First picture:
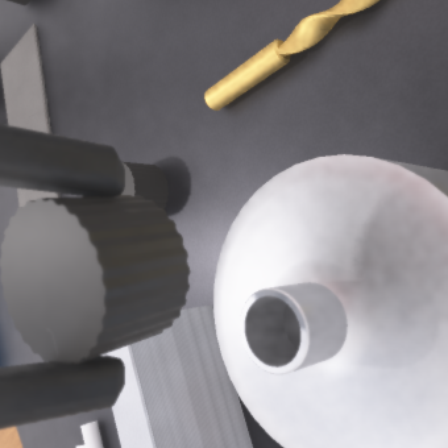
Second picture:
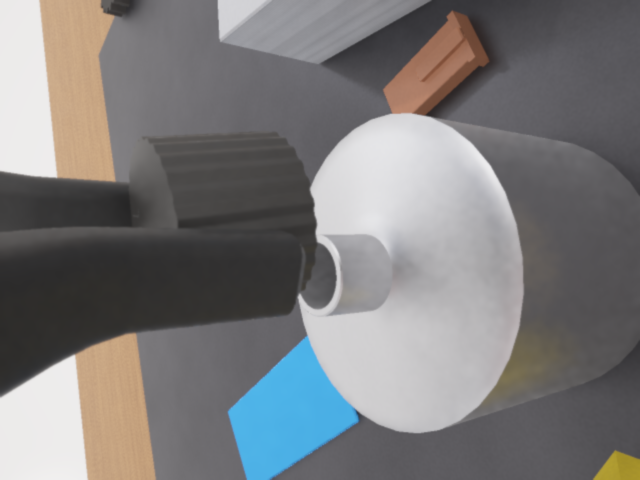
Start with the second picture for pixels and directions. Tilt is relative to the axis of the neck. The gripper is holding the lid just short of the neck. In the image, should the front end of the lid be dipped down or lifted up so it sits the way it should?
down
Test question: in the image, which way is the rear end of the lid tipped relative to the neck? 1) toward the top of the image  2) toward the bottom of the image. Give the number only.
2
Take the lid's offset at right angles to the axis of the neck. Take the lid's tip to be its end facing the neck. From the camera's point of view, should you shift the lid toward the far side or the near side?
The far side
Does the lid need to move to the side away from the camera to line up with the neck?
Yes
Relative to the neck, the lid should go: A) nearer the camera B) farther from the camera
B
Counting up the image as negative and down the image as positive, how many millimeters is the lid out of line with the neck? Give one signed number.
-8.4 mm
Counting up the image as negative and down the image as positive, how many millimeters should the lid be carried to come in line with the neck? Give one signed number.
+8.4 mm
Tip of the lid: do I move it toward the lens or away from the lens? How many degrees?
Away from the lens, 7°
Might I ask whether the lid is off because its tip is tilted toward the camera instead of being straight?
Yes
